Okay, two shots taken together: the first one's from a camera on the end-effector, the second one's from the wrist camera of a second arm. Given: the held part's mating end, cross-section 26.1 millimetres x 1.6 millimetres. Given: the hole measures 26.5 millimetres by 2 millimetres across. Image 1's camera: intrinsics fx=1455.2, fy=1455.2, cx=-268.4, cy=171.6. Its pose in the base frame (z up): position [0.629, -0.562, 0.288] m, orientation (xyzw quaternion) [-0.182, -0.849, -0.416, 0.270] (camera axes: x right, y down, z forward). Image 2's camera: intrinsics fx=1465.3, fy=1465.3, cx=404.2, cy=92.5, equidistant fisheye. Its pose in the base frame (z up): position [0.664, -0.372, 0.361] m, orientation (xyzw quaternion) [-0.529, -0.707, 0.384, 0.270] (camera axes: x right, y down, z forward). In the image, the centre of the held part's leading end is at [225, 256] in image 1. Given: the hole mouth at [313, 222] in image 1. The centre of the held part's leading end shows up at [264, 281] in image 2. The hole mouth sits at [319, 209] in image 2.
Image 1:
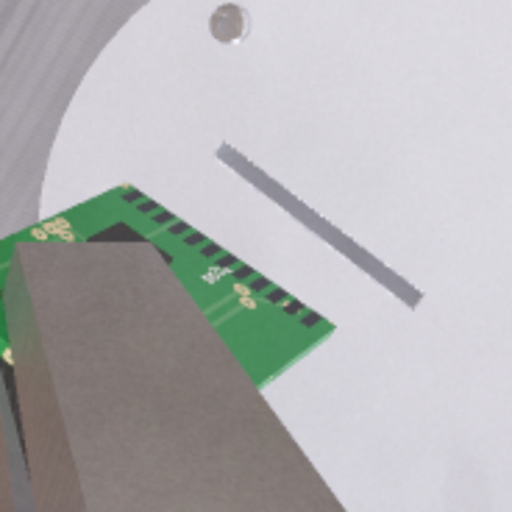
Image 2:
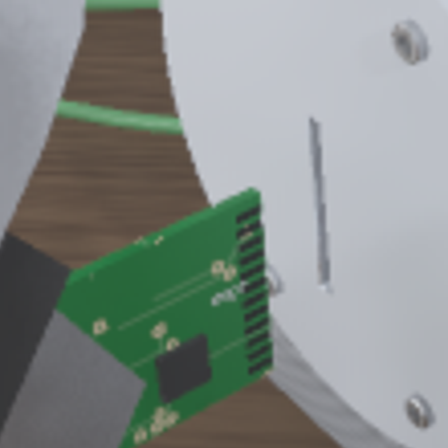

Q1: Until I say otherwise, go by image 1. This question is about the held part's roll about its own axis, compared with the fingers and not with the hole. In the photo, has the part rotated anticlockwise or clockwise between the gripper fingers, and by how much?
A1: It has rotated 4° clockwise between the fingers.
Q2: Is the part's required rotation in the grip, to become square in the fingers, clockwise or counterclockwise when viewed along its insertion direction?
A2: Counterclockwise
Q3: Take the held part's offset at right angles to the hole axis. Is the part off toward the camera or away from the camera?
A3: away from the camera
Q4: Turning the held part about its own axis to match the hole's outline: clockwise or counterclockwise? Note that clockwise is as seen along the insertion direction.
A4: Clockwise
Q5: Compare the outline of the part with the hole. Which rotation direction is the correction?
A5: Clockwise
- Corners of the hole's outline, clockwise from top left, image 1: [222, 141], [422, 294], [411, 309], [212, 155]
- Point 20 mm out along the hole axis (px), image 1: [228, 250]
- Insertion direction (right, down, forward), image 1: [0.70, -0.12, 0.70]
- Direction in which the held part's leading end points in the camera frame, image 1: [0.68, -0.22, 0.70]
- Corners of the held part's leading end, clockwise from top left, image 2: [253, 185], [262, 191], [275, 370], [267, 363]
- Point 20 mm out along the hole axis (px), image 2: [181, 278]
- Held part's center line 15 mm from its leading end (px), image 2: [161, 335]
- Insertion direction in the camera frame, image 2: [0.78, -0.37, 0.51]
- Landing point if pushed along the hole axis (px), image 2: [342, 241]
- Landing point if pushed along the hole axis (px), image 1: [273, 239]
